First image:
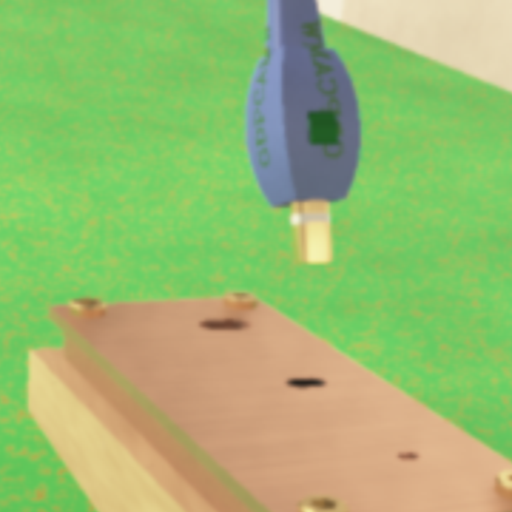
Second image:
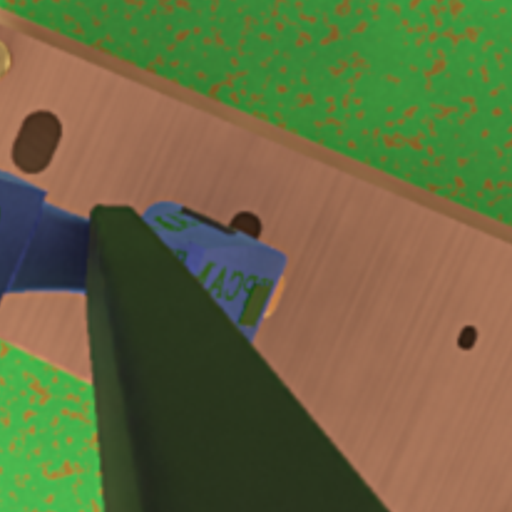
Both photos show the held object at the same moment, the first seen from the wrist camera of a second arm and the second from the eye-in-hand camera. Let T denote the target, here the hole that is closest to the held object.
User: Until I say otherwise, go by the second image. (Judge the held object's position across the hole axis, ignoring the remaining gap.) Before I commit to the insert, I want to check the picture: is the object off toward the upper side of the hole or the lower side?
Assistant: It's off toward the lower side in the picture.

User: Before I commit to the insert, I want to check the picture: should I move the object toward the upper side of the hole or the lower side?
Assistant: Move it toward the upper side in the picture.

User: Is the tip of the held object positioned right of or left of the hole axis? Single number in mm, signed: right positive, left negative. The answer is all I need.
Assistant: 3.6

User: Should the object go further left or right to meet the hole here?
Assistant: left

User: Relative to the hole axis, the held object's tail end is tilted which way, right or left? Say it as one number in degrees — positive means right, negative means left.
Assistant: -19

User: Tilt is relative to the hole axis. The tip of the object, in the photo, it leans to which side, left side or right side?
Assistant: right

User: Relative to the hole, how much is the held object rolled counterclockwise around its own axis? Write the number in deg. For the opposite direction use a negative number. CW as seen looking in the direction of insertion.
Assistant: 1

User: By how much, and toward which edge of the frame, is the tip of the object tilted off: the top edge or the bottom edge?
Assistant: 8° toward the bottom edge

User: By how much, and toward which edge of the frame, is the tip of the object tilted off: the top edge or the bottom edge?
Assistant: 8° toward the bottom edge

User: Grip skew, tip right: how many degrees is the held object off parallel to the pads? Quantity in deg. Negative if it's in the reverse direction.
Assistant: 32

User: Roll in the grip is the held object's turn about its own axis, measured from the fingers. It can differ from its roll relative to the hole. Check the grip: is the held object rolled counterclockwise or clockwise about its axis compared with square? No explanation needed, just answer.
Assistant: Clockwise

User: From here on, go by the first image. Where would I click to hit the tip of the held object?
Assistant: [313, 263]

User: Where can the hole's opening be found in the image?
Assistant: [306, 382]

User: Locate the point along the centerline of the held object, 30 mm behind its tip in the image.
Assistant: [297, 61]

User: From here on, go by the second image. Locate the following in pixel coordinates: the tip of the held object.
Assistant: [266, 292]

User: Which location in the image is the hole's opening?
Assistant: [242, 235]

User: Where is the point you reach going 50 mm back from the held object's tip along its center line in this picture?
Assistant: [67, 252]

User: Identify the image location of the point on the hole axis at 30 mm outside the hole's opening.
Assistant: [232, 246]

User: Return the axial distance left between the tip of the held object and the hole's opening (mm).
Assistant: 21.3 mm

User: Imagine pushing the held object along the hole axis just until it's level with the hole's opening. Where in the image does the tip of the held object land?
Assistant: [269, 279]

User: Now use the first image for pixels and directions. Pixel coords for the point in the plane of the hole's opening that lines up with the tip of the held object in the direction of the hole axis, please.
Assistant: [300, 396]
